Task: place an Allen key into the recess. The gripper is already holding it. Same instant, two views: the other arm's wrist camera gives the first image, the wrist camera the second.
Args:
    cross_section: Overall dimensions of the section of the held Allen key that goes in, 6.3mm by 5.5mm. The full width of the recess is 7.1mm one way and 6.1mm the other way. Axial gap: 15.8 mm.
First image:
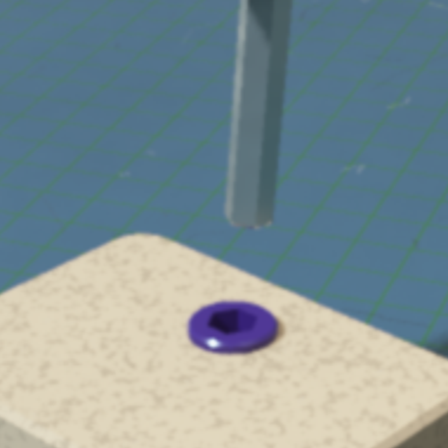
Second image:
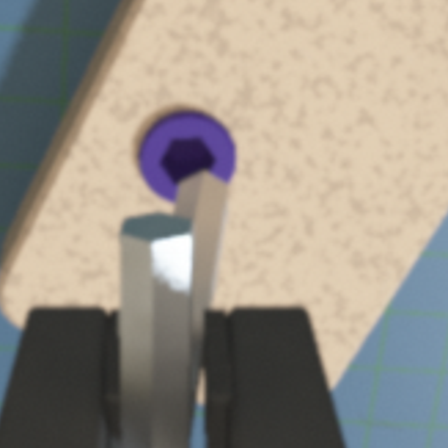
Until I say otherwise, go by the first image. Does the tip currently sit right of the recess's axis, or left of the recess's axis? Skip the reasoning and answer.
Right
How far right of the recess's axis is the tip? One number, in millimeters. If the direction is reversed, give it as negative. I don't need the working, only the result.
2
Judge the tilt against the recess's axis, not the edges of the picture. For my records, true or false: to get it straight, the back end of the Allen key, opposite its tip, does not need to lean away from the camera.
True
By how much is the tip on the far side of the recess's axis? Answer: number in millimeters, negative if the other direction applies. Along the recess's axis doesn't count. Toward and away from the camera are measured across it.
-2
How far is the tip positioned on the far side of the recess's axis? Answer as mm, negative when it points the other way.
-2
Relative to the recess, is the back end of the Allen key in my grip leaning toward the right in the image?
Yes
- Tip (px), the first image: [248, 220]
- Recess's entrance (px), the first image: [232, 321]
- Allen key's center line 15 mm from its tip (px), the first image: [258, 105]
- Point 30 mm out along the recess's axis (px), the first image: [229, 107]
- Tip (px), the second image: [204, 196]
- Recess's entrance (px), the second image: [187, 161]
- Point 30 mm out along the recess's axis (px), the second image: [194, 278]
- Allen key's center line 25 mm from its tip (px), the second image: [184, 292]
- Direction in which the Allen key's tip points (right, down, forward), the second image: [0.10, -0.48, 0.87]
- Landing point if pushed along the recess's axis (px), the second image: [200, 140]
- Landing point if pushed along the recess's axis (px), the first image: [249, 329]
